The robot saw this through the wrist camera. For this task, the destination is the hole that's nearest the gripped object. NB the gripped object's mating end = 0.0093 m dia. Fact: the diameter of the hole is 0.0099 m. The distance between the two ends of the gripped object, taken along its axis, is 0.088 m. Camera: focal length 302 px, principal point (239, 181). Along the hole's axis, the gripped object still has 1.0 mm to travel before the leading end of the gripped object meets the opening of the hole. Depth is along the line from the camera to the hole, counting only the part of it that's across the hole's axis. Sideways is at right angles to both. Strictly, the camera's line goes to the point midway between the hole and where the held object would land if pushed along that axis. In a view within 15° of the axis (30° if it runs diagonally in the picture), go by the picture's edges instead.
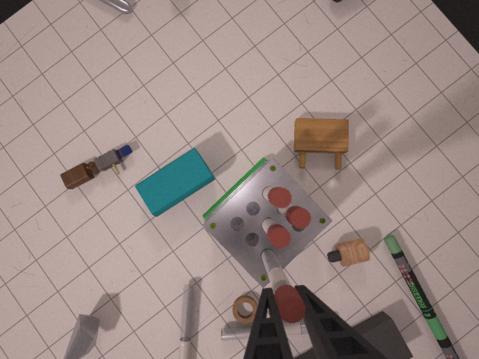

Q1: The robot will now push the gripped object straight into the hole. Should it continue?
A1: Yes. It's lined up and straight, so slide it straight in.
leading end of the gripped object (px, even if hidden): (267, 255)
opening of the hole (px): (267, 255)
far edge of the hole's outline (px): (270, 261)
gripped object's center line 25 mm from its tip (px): (272, 266)
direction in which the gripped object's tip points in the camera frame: [-0.02, -0.02, 1.00]
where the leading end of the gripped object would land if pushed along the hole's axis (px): (267, 255)
